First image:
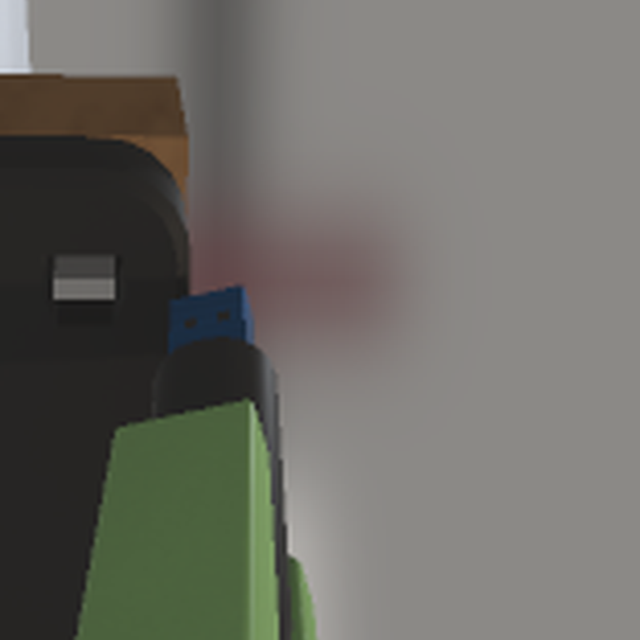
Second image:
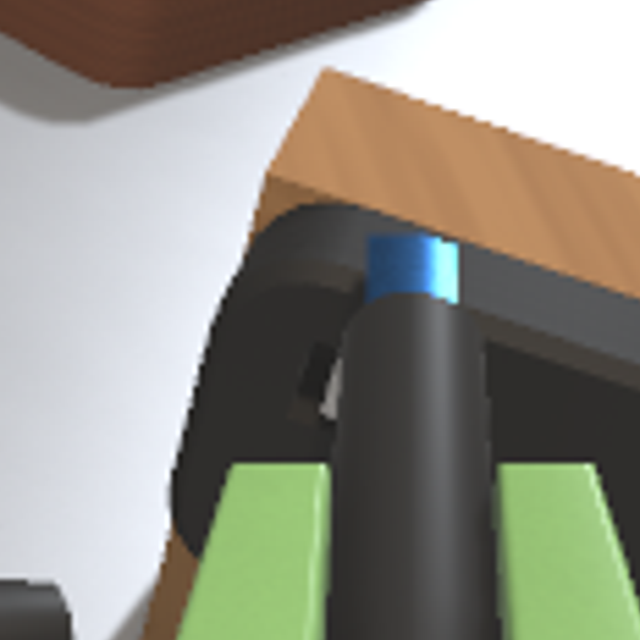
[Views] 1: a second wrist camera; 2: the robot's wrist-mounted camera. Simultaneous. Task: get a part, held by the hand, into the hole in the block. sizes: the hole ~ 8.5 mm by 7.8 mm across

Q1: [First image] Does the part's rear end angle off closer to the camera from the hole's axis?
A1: no
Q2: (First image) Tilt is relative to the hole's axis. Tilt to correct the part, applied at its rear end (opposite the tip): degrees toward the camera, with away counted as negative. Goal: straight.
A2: 9°
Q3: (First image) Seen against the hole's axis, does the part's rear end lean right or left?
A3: left
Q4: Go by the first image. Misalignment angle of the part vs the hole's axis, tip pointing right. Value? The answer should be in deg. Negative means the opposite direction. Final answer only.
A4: 4
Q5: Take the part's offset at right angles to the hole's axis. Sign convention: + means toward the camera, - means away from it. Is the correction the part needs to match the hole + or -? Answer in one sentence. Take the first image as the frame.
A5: The correction is +.
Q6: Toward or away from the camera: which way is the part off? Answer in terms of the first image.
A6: Away from the camera
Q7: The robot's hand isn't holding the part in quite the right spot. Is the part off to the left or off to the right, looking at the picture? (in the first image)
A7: It's off to the right.
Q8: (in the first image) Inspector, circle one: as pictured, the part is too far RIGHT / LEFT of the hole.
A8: Right
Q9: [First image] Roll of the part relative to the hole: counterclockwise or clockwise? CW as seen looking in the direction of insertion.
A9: counterclockwise
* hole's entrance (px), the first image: (83, 292)
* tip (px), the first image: (215, 319)
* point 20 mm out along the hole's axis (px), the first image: (79, 370)
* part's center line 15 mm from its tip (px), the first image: (216, 399)
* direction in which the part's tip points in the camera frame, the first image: [-0.02, -0.62, 0.79]
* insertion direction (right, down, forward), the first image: [-0.08, -0.48, 0.87]
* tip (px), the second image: (412, 273)
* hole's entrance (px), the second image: (339, 392)
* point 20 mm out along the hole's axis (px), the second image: (296, 515)
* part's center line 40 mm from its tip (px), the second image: (413, 591)
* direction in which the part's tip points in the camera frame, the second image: [-0.02, -0.62, 0.79]
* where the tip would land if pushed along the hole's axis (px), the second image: (413, 268)
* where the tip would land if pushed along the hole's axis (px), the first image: (215, 316)
